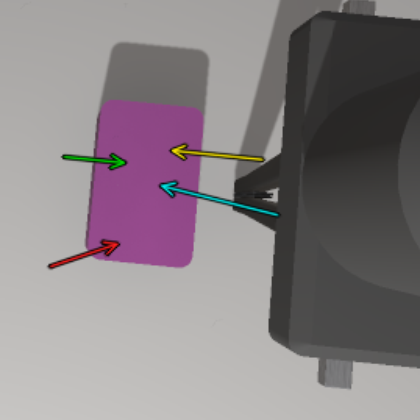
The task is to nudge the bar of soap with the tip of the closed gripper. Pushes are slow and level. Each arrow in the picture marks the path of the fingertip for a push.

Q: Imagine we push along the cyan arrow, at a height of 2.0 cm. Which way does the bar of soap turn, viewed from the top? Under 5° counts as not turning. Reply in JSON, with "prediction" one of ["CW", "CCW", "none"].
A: {"prediction": "none"}
